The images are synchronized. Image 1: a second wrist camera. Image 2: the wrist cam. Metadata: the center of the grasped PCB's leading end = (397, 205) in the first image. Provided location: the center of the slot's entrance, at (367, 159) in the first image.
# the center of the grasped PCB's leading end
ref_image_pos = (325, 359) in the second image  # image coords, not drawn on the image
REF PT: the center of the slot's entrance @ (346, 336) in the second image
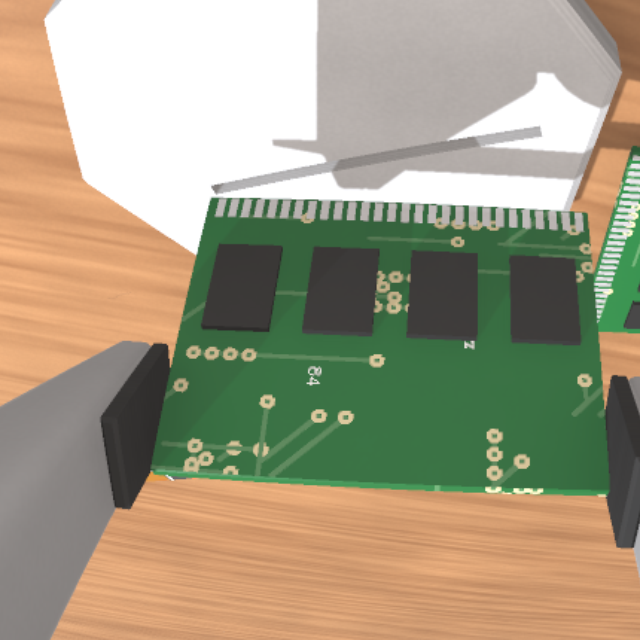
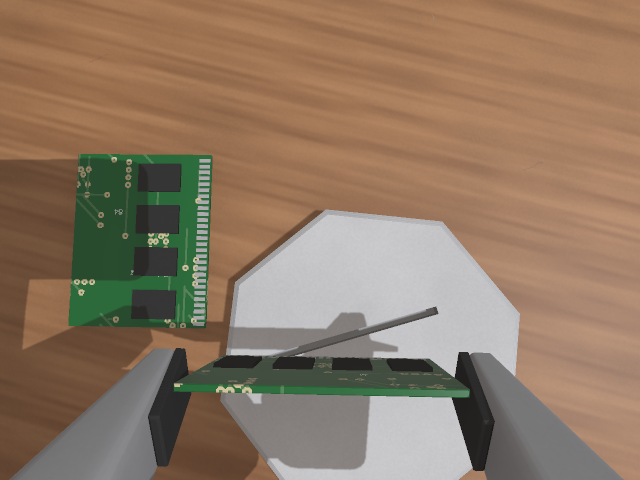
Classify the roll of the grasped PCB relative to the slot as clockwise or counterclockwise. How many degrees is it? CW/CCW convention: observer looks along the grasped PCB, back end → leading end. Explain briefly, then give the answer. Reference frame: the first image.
Across its leading end, its midline runs from (217, 200) to (580, 214)
Matched to the slot, that would run from (232, 233) to (581, 177)
So it's rolled about 17° clockwise
Final answer: 17° clockwise

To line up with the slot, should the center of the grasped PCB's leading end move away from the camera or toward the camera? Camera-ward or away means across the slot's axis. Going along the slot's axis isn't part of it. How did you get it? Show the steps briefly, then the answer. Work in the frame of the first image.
Leading end at (397, 205), slot at (367, 159)
Gap along the axis ≈ 14.4 mm
Pushed straight in, it lands at (403, 139)
Its miss has a component of 24.1 px toward the camera
Scale that way ≈ 4.29 px/mm
Offset = 24.1 / 4.29 = 5.6 mm
Final answer: away

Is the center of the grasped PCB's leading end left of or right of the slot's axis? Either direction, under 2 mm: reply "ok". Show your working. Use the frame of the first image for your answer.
Leading end at (397, 205), slot at (367, 159)
Gap along the axis ≈ 14.4 mm
Pushed straight in, it lands at (403, 139)
Its miss has a component of 33.1 px right
Scale that way ≈ 6.1 px/mm
Offset = 33.1 / 6.1 = 5.4 mm
Final answer: right
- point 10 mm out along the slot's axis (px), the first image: (362, 204)
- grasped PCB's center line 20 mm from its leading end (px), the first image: (389, 314)
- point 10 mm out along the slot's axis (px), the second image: (346, 339)
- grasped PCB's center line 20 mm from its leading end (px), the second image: (323, 370)
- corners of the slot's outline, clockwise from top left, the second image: (254, 359), (435, 306), (438, 314), (256, 366)
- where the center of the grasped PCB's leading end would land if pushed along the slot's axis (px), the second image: (327, 353)

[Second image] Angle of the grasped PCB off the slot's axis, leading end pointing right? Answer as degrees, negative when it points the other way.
0
